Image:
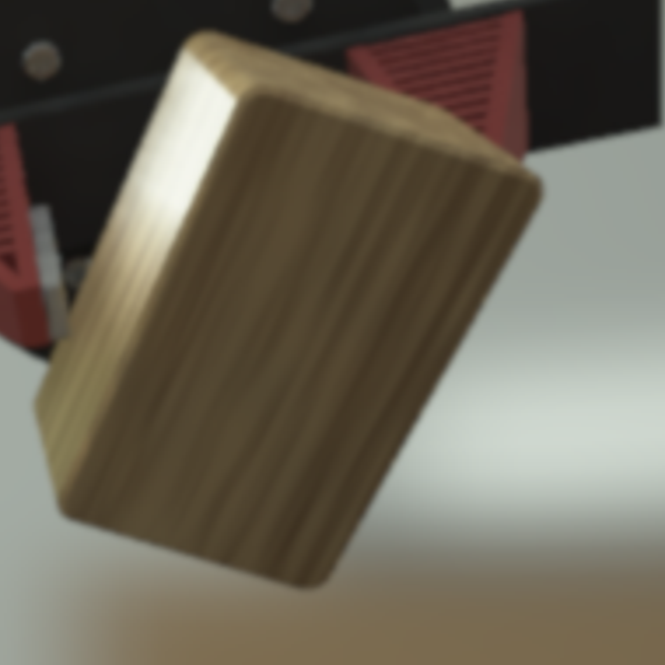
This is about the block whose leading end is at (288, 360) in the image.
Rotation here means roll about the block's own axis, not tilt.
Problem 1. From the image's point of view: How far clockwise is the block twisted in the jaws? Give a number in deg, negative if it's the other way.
31
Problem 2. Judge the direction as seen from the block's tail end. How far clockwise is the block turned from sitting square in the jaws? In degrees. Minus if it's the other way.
-31
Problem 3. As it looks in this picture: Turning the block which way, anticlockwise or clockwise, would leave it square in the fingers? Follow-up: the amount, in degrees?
31 deg anticlockwise
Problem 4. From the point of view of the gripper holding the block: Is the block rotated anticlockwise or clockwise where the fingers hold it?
anticlockwise
